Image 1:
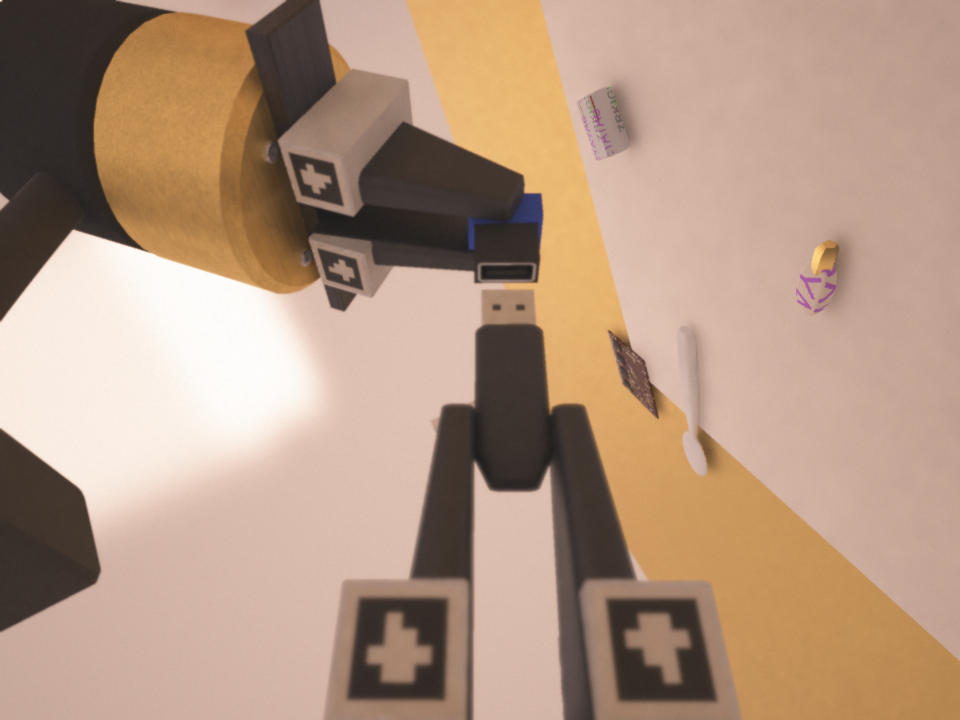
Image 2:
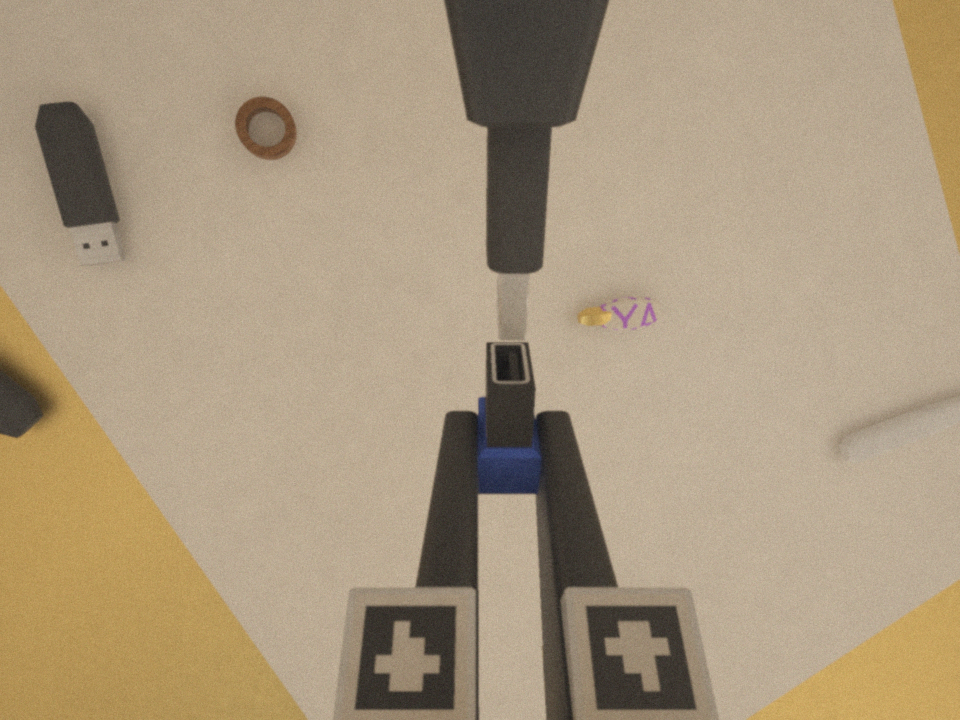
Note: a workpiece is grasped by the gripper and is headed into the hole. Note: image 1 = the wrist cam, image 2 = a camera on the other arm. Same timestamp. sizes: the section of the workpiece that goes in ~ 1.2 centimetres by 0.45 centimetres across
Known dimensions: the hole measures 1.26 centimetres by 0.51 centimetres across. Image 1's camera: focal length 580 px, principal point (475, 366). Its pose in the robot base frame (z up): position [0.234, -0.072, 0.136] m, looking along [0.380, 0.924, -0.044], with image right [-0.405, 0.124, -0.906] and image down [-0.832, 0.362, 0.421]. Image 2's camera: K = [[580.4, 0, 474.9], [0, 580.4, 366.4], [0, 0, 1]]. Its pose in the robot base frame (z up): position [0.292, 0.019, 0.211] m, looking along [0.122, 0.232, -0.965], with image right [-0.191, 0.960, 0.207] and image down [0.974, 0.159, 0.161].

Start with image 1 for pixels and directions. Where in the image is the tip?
(507, 295)
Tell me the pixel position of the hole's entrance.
(506, 272)
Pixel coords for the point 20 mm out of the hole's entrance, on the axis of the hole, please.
(509, 337)
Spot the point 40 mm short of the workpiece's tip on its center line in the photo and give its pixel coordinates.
(513, 449)
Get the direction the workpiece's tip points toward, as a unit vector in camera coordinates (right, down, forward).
[0.01, -0.81, 0.59]
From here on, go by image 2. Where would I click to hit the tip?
(510, 324)
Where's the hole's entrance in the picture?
(509, 362)
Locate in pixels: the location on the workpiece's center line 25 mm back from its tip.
(516, 173)
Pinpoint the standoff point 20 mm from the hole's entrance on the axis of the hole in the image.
(513, 254)
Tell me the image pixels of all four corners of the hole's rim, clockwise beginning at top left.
(494, 344), (521, 344), (526, 381), (496, 381)
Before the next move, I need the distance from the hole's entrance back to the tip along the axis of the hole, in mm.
7.6 mm
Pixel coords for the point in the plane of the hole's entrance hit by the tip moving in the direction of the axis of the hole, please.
(509, 362)
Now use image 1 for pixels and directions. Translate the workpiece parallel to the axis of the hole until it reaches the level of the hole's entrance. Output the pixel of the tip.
(506, 272)
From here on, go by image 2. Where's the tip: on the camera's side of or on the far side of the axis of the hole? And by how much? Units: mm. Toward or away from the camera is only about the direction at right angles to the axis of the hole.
0.0 mm
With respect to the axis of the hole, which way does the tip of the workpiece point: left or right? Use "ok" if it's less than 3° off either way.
ok
